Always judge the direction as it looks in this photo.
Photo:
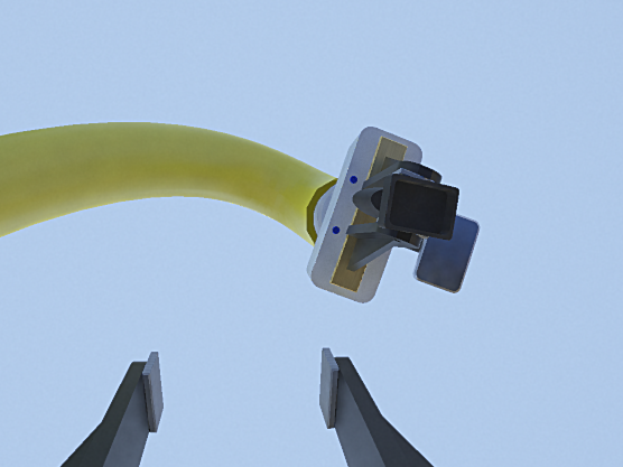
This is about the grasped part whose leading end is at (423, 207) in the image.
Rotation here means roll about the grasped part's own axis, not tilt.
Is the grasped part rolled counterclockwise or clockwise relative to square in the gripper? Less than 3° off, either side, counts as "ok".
Counterclockwise
